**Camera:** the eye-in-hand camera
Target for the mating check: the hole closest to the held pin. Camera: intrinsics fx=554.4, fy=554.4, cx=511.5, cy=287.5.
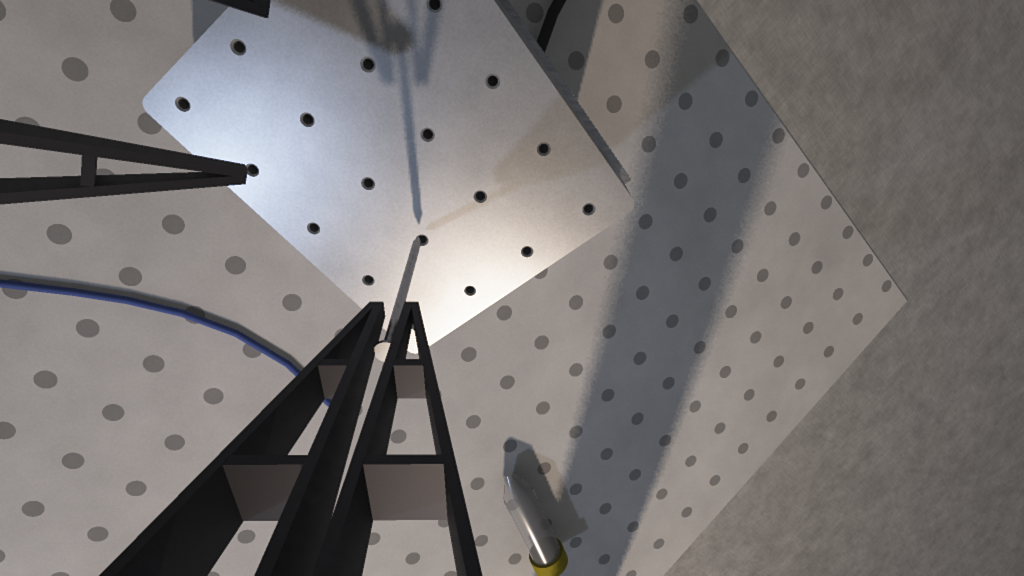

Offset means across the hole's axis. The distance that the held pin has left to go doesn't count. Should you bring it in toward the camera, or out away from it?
Out away from it
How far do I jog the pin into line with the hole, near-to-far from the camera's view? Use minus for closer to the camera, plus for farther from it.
+2 mm
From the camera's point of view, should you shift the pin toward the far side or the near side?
The far side
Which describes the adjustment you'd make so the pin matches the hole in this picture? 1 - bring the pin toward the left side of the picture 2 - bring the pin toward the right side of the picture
2
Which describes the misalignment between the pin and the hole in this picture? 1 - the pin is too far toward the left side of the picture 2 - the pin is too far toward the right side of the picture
1
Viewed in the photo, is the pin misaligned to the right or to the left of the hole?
Left
